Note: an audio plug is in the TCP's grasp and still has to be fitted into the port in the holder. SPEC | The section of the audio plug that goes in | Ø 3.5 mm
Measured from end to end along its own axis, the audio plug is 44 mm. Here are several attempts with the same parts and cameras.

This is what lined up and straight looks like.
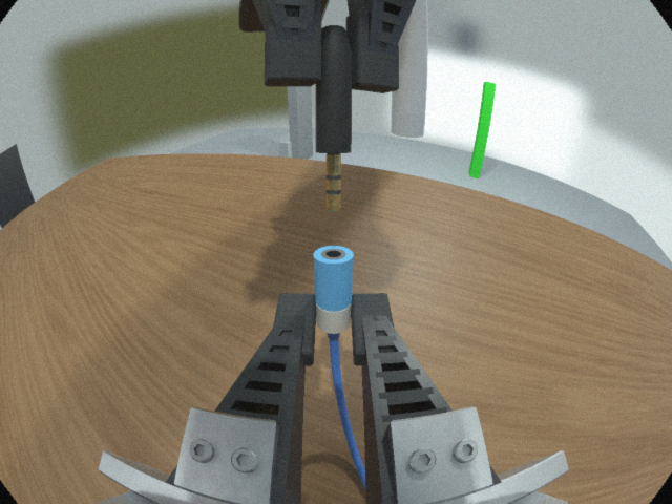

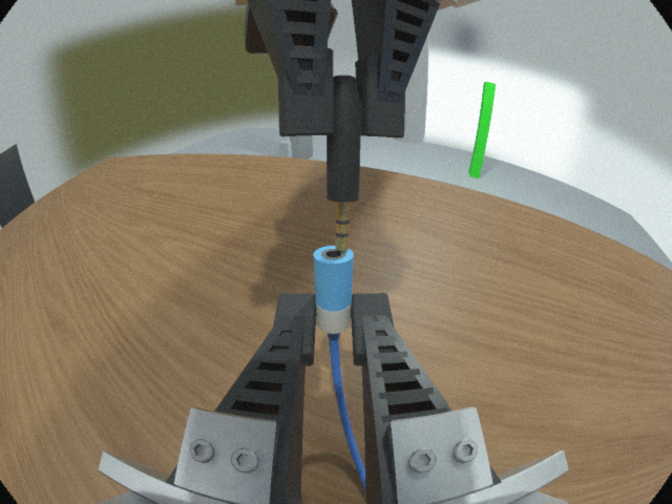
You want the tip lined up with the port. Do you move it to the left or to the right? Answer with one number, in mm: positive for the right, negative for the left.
-2.3
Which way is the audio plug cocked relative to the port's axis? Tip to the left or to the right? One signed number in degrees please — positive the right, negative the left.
0
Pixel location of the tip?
(342, 249)
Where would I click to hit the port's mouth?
(333, 254)
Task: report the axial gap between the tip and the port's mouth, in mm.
0.2 mm

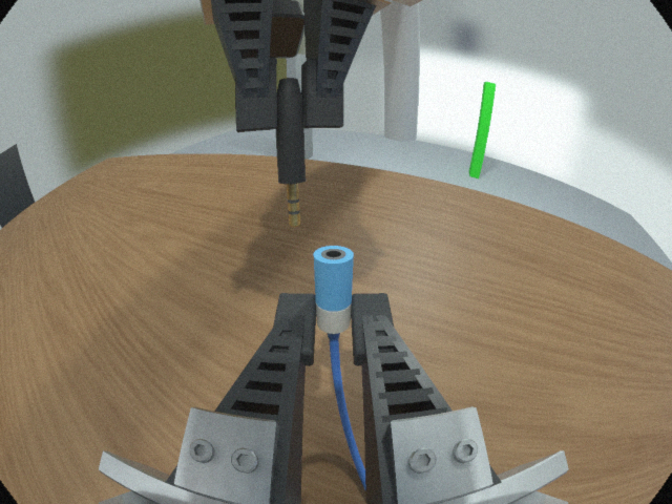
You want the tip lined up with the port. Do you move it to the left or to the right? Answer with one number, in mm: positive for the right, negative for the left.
+10.7
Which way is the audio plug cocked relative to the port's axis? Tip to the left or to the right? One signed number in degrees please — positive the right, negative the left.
+1
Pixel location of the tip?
(295, 225)
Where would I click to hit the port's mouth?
(333, 254)
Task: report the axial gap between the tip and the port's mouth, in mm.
2.6 mm

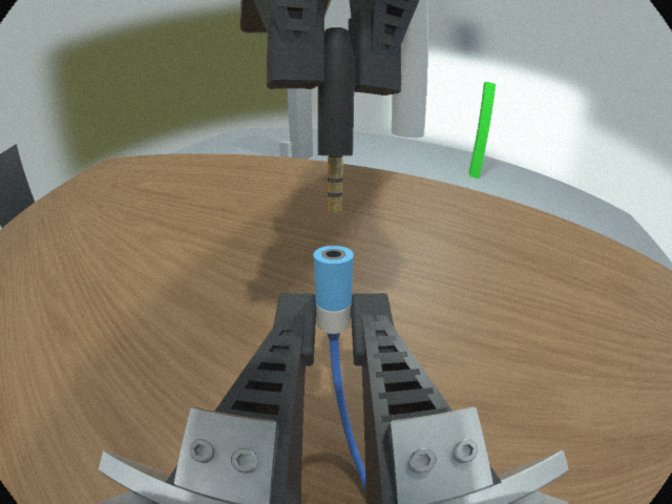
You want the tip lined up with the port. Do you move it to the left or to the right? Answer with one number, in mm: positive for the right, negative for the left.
-0.3
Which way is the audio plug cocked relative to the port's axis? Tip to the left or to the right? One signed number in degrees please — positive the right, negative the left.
-1
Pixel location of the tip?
(334, 212)
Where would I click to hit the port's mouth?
(333, 254)
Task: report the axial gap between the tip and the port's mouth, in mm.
11.4 mm

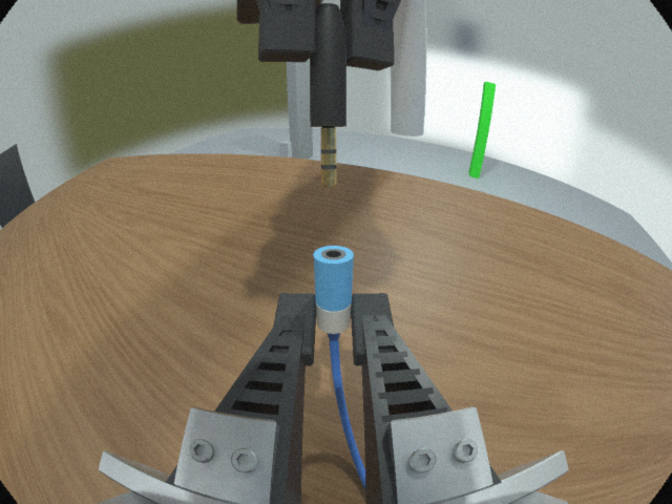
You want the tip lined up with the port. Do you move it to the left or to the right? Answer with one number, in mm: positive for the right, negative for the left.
+1.1
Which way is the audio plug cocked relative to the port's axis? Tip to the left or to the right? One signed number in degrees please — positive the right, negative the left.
0
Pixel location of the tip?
(328, 186)
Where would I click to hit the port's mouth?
(333, 254)
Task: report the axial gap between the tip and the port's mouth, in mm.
18.0 mm

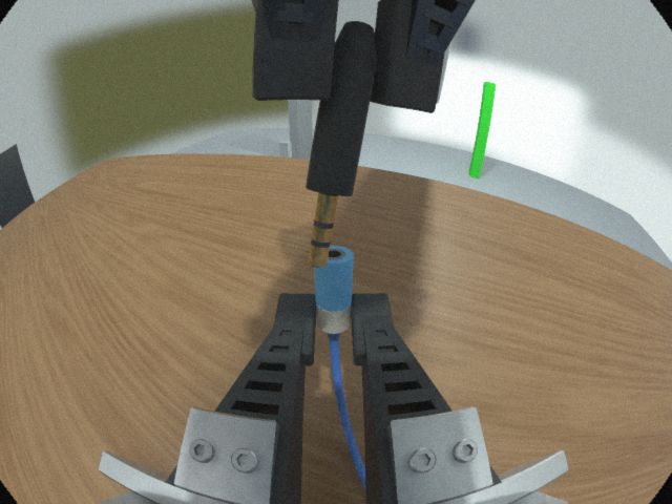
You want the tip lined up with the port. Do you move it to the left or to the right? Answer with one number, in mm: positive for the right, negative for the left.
+3.6
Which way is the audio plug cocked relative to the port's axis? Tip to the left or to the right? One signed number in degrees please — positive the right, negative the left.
-10
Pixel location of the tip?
(317, 264)
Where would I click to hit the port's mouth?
(333, 254)
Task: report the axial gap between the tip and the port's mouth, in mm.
6.5 mm
